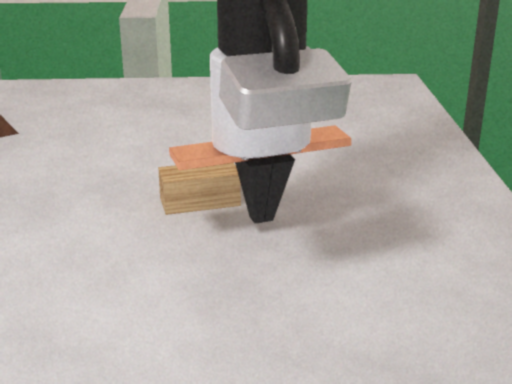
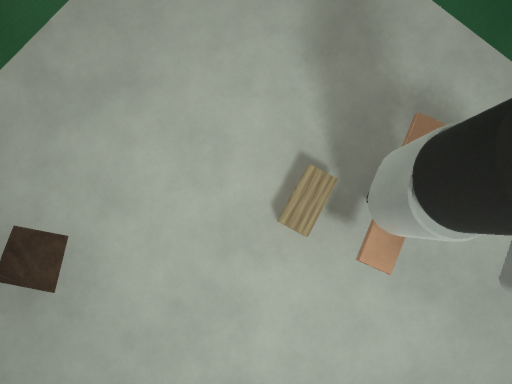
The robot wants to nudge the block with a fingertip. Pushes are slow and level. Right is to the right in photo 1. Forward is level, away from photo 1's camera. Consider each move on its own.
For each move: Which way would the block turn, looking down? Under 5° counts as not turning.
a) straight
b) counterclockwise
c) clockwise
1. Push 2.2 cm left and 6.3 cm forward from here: b
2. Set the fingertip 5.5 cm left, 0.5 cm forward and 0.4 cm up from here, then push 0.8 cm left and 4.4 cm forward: c
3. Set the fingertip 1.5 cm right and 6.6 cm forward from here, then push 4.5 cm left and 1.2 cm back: b
